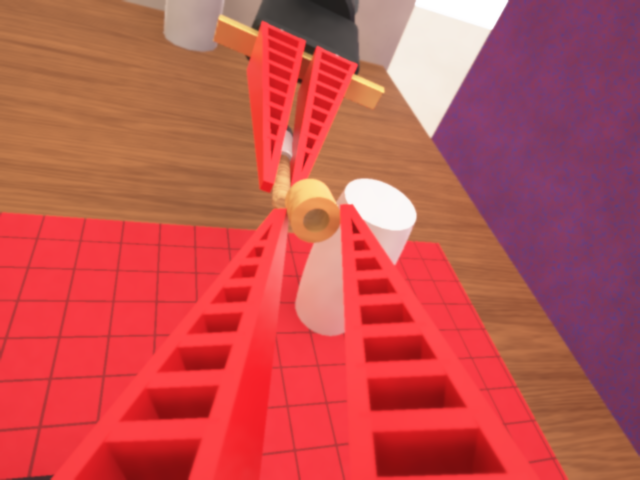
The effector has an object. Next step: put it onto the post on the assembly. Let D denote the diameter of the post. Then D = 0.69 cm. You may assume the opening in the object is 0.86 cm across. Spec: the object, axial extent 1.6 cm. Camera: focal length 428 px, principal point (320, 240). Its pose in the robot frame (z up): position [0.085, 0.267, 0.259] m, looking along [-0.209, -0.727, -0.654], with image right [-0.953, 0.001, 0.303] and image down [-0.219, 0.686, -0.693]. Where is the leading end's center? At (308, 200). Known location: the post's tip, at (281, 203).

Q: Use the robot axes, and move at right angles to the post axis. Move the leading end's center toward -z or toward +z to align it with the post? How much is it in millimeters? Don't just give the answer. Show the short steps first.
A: Move to the right ≈ -9.7 mm, along [-0.95, -0.07, 0.29]
Move away from the viewer ≈ 5.0 mm, along [-0.30, 0.21, -0.93]
z: -9.7 × 0.29 + 5.0 × -0.93 = -7.5 mm
=> -z, 7.5 mm
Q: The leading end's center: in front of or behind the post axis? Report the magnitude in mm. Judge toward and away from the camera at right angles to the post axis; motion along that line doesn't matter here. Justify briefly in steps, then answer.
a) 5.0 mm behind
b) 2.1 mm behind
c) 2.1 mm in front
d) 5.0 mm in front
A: Leading end at (308, 200), post at (281, 203)
Gap along the axis ≈ 8.3 mm
Pushed straight on, it lands at (307, 190)
Its miss has a component of 12.4 px toward the viewer
Scale that way ≈ 2.46 px/mm
Offset = 12.4 / 2.46 = 5.0 mm
=> d
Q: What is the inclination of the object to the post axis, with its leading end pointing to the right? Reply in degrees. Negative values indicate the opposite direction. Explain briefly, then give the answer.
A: Leading end at (308, 200)
10 mm back along its center line: (313, 212)
If it were straight, that would be at (309, 213)
The difference has a component of 3.8 px to the right
At about 3.03 px/mm, that's 3.8 / 3.03 = 1.3 mm
Its tail end leans asin(1.3 / 10) = 7° that way, so its leading end points to the left
=> -7
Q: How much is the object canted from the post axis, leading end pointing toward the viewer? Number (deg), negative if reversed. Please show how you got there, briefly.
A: Leading end at (308, 200)
10 mm back along its center line: (313, 212)
If it were straight, that would be at (309, 213)
The difference has a component of 0.4 px toward the viewer
At about 2.69 px/mm, that's 0.4 / 2.69 = 0.1 mm
Its tail end leans asin(0.1 / 10) = 1° that way, so its leading end points away from the viewer
=> -1
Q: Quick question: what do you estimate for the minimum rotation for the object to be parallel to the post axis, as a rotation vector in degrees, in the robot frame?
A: [-3, 1, -6]
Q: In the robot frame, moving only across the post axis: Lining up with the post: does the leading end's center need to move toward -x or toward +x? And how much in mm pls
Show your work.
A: Move to the right ≈ -9.7 mm, along [-0.95, -0.07, 0.29]
Move away from the viewer ≈ 5.0 mm, along [-0.30, 0.21, -0.93]
x: -9.7 × -0.95 + 5.0 × -0.3 = 7.7 mm
=> +x, 7.7 mm
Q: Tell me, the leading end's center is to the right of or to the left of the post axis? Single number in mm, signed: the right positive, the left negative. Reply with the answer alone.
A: 9.7
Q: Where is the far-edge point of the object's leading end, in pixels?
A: (308, 221)
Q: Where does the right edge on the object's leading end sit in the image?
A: (330, 198)
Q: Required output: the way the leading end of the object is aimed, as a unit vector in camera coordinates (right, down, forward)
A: [-0.19, -0.49, 0.85]
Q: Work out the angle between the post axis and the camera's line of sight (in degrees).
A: 26°
